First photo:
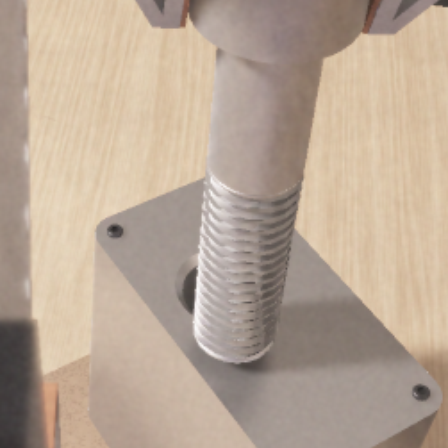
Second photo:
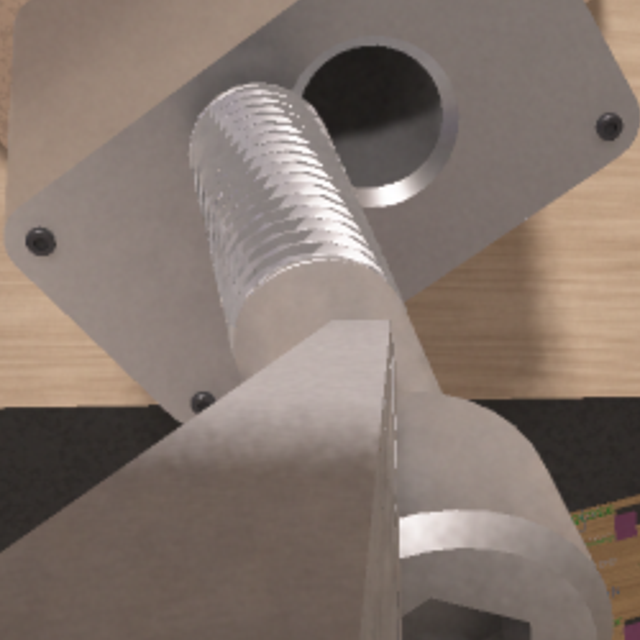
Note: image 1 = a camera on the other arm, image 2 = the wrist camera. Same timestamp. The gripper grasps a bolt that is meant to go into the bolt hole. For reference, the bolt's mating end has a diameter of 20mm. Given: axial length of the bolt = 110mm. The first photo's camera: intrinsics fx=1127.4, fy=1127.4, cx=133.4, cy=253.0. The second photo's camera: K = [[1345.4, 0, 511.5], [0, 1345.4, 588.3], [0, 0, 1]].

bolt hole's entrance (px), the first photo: [226, 286]
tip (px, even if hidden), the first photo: [234, 331]
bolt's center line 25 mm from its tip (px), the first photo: [243, 259]
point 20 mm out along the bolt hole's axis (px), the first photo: [235, 232]
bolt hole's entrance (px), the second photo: [373, 125]
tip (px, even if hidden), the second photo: [259, 151]
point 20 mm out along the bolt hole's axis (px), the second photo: [399, 186]
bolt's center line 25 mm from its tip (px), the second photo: [285, 227]
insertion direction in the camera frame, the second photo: [-0.25, -0.66, 0.71]
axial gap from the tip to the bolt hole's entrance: 4.2 mm
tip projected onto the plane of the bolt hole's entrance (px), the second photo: [256, 138]
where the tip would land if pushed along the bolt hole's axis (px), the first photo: [231, 342]
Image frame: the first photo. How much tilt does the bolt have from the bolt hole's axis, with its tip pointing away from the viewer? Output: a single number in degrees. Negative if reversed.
-1
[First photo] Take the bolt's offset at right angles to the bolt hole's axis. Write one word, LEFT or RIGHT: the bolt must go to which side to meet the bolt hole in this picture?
LEFT
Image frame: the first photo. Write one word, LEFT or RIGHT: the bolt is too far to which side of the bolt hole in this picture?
RIGHT
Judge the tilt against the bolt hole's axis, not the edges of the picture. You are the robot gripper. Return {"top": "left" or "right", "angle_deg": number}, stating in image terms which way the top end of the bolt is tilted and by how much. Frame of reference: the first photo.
{"top": "left", "angle_deg": 2}
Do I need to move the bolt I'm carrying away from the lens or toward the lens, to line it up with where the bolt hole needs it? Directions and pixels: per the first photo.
I need to move it away from the lens.
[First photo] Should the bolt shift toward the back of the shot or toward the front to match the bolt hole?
Toward the back
